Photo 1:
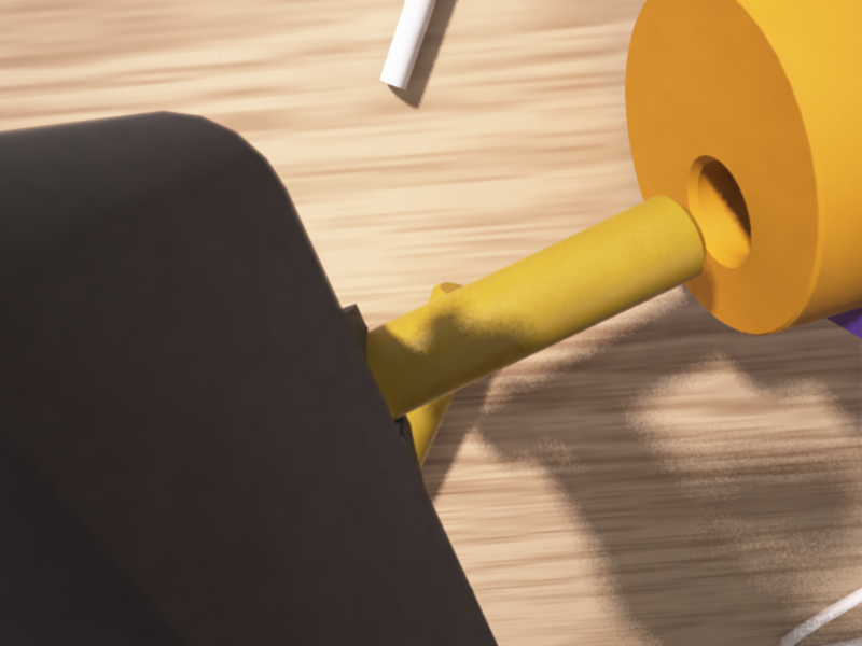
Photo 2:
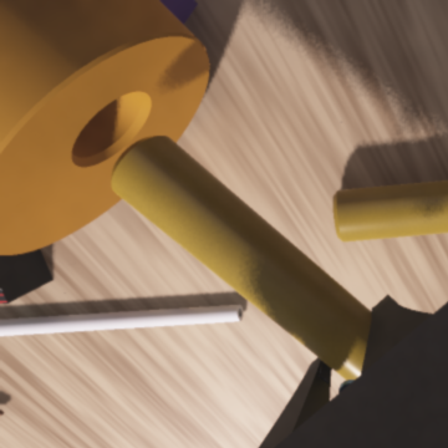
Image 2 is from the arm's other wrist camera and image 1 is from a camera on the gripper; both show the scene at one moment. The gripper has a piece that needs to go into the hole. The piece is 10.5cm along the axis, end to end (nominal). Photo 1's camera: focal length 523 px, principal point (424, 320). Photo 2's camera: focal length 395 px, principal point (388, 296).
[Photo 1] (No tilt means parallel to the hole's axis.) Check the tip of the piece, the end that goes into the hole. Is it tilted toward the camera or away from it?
Away from it

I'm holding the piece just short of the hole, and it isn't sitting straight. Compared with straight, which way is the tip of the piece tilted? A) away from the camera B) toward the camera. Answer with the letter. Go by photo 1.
A

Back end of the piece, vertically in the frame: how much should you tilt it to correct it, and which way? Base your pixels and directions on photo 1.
6.7°, up

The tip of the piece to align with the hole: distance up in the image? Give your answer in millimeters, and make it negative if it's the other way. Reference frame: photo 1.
2.4

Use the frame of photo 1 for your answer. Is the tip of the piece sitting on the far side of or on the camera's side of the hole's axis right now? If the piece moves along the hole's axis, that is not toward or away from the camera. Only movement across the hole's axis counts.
Camera's side
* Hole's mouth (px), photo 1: (716, 212)
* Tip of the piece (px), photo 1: (680, 234)
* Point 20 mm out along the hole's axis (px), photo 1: (640, 238)
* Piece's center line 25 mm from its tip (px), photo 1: (591, 276)
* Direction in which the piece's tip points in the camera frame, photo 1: [0.90, -0.43, -0.02]
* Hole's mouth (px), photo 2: (113, 130)
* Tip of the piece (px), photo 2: (138, 161)
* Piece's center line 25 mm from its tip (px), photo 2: (206, 217)
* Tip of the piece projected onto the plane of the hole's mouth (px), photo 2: (102, 130)
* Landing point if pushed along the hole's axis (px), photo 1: (728, 218)
